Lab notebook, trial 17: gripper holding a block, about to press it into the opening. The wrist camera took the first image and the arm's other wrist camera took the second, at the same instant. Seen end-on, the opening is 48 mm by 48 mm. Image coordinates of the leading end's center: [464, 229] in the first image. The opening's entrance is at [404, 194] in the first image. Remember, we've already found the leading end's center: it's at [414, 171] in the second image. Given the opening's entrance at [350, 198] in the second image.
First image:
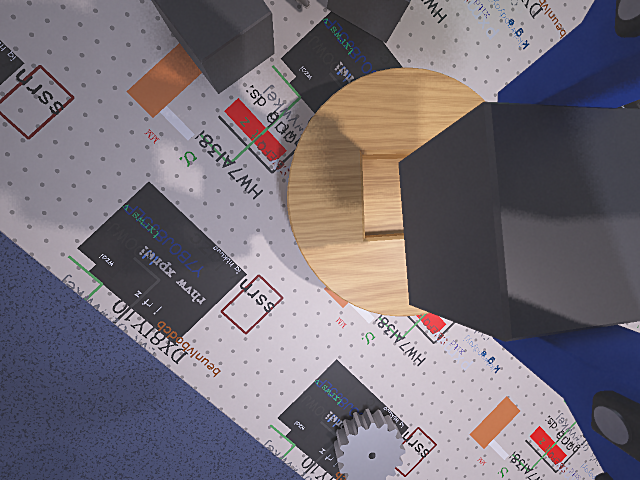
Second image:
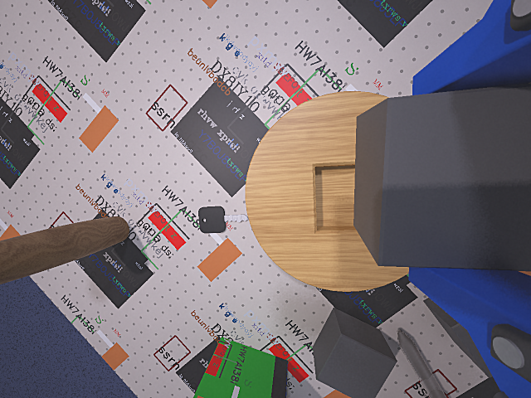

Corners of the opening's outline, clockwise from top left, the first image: [363, 153], [442, 151], [442, 233], [366, 238]
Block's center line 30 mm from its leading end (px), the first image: [560, 218]
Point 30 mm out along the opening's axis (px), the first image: [433, 189]
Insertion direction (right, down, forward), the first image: [-0.13, -0.09, 0.99]
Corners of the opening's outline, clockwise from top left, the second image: [315, 166], [386, 162], [386, 230], [317, 231]
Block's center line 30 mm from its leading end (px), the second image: [466, 183]
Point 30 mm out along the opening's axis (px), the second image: [363, 202]
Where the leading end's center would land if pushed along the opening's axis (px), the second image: [364, 174]
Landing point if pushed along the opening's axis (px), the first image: [389, 223]

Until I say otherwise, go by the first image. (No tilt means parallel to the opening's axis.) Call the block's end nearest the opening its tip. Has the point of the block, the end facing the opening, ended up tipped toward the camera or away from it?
Toward the camera

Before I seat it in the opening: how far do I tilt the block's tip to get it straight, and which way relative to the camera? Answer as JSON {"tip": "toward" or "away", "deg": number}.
{"tip": "away", "deg": 3}

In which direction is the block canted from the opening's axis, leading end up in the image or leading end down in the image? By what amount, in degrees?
Down, 8°

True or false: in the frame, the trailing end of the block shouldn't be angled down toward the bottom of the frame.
False

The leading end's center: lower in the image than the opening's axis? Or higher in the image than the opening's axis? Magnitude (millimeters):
Lower, 16.5 mm

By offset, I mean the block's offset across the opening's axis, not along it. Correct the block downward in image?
No

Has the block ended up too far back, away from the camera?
No

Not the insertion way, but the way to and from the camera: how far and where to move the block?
9.7 mm farther from the camera
